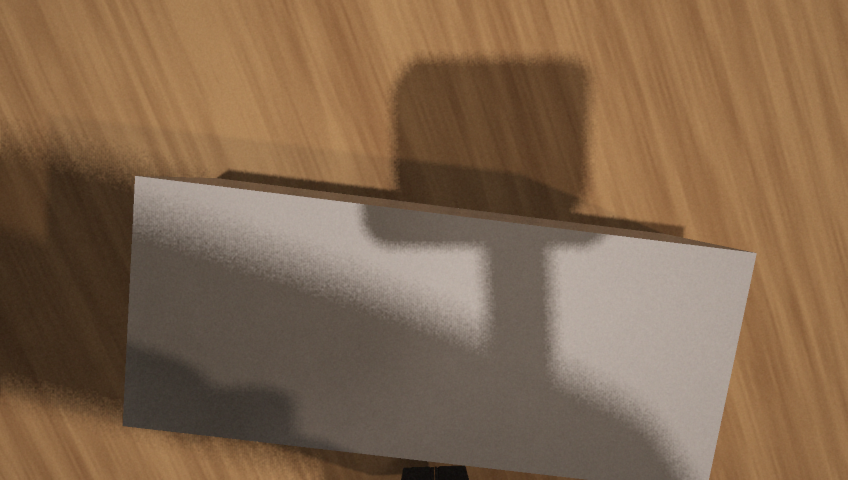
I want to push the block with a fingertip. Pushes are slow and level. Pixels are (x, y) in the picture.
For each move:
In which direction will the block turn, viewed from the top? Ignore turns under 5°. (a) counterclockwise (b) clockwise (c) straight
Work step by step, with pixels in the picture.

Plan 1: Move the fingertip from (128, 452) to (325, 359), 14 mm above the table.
Center of mass: (431, 316)
The line of the push goes through the center of mass.
The fingertip meets that side 57° from head-on, so it slides along it, and the force ends up left of the center of mass.
That turns it clockwise.
Answer: b
